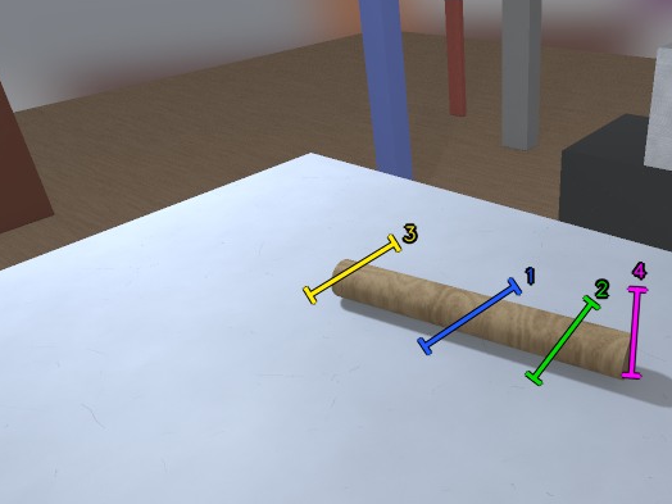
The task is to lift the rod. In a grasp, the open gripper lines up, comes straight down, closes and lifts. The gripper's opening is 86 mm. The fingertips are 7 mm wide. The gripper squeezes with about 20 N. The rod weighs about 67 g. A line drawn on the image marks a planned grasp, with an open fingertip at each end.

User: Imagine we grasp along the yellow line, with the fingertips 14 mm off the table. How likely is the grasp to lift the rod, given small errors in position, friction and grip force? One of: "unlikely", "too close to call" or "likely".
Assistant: unlikely
